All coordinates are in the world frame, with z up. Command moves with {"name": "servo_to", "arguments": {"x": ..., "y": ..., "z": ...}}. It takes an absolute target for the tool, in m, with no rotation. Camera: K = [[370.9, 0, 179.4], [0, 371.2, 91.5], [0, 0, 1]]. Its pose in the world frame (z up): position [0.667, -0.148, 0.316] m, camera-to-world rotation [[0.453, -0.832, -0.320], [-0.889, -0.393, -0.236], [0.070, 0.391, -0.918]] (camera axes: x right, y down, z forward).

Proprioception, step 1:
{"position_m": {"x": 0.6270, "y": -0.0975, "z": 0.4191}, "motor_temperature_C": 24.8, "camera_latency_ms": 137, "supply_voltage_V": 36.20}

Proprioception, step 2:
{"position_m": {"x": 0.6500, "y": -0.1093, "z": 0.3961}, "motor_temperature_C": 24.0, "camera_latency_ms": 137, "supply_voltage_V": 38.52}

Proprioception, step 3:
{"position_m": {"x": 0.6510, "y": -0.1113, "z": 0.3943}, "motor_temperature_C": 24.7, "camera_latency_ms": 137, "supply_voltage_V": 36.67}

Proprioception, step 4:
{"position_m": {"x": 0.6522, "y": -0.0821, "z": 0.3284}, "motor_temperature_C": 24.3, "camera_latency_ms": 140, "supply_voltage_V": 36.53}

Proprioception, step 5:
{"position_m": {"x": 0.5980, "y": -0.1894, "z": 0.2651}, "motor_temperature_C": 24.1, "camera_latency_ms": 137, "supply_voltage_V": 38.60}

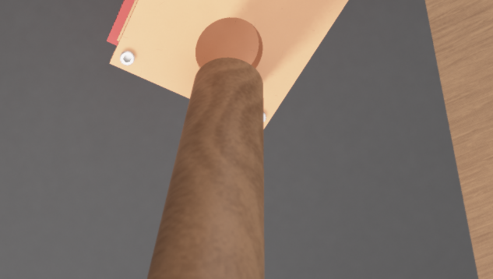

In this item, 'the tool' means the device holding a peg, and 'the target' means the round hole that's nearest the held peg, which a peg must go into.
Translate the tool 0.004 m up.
{"name": "servo_to", "arguments": {"x": 0.5980, "y": -0.1894, "z": 0.2691}}

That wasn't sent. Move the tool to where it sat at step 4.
{"name": "servo_to", "arguments": {"x": 0.6522, "y": -0.0821, "z": 0.3284}}
